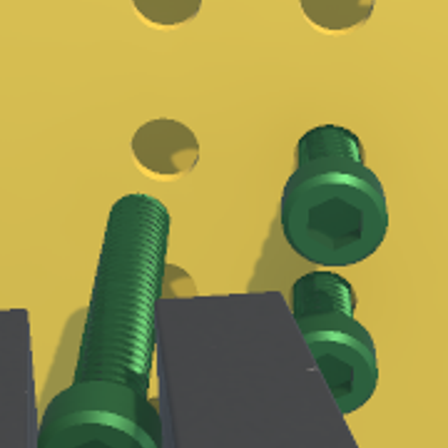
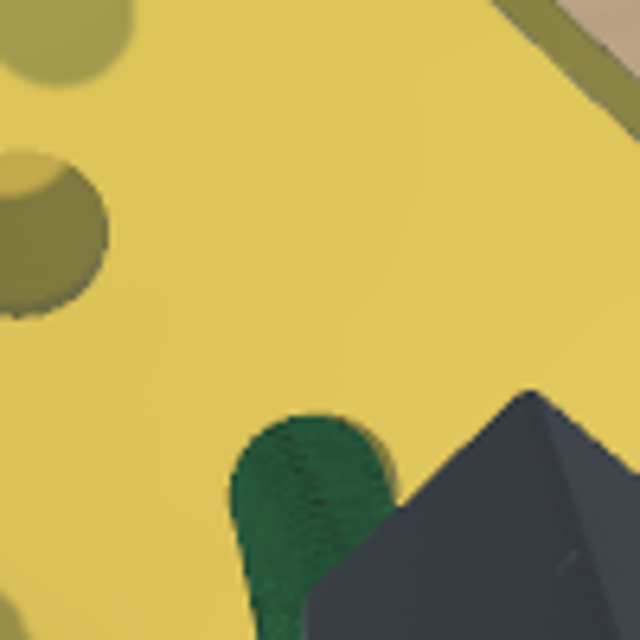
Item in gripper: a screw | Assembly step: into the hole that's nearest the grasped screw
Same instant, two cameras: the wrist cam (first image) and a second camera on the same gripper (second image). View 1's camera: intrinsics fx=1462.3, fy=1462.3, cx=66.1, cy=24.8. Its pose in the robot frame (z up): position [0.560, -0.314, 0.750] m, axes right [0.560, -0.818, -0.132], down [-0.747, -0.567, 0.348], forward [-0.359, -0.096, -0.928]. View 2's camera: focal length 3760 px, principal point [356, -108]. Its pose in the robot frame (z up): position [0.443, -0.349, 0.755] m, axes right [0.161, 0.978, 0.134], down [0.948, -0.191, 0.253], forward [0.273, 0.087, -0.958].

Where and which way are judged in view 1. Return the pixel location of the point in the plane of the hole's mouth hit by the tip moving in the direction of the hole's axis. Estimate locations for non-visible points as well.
[146, 182]
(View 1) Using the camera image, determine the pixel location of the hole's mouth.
[164, 150]
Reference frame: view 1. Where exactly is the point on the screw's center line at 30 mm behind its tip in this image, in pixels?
[105, 418]
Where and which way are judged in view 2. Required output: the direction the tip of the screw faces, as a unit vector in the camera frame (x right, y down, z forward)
[-0.11, -0.23, 0.97]
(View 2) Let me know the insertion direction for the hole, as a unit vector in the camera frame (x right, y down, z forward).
[-0.13, -0.25, 0.96]
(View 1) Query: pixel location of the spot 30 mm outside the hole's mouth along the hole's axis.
[138, 312]
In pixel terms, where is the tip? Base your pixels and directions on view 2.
[306, 486]
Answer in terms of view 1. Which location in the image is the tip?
[139, 219]
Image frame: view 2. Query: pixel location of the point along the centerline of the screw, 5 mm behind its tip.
[320, 540]
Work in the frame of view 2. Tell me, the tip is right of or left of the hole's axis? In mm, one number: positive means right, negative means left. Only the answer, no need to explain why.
-0.2
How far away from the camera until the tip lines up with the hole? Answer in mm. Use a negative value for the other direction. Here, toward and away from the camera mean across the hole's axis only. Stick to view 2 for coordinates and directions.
4.0
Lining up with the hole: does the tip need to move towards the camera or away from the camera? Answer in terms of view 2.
Away
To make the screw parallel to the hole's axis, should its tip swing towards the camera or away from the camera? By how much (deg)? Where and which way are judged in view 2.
Towards, 2°
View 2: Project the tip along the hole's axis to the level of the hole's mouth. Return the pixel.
[282, 404]
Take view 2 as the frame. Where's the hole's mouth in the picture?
[313, 493]
